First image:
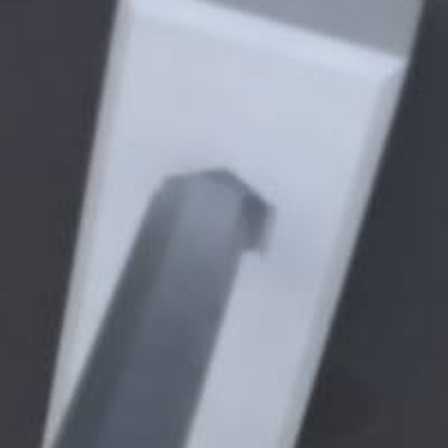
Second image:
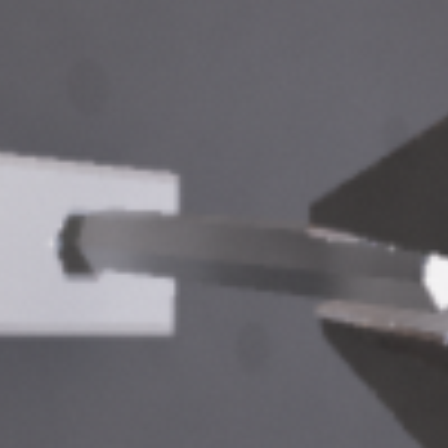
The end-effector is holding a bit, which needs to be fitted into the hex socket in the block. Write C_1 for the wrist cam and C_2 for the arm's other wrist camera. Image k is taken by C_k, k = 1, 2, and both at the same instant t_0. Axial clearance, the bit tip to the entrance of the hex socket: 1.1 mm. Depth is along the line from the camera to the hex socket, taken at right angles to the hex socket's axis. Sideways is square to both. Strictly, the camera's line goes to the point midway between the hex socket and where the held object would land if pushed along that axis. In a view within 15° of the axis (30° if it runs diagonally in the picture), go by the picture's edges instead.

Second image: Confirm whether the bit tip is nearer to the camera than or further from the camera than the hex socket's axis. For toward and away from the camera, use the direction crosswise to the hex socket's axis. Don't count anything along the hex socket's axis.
Further
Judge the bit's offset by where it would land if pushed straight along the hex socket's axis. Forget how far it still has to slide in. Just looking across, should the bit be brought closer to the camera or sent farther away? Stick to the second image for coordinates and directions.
closer
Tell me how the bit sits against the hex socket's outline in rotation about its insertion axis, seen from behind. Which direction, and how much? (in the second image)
Counterclockwise, 16 degrees
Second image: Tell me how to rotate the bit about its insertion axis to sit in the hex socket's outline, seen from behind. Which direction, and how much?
Clockwise, 16 degrees
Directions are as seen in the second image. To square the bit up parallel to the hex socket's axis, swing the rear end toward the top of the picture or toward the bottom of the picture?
Up
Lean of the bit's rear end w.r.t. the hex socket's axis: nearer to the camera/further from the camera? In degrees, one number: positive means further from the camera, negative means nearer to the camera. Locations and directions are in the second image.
-1
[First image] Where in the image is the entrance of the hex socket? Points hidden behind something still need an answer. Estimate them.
(214, 221)
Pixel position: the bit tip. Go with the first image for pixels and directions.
(201, 211)
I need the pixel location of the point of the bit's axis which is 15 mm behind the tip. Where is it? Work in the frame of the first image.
(158, 336)
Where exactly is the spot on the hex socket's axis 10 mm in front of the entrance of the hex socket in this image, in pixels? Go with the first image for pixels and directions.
(183, 298)
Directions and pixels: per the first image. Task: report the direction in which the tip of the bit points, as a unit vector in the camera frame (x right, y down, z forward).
[0.03, -0.56, 0.83]
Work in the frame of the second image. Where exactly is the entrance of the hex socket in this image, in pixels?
(83, 245)
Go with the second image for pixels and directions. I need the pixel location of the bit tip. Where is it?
(98, 238)
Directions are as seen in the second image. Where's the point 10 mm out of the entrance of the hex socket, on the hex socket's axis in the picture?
(139, 248)
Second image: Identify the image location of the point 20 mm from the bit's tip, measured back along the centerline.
(217, 249)
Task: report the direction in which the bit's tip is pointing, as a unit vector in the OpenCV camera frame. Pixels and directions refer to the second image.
[-0.60, 0.04, 0.80]
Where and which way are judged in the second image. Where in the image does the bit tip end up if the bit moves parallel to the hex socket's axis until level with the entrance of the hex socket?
(92, 238)
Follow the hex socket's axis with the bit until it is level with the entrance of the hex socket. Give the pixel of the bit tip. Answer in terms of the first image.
(205, 202)
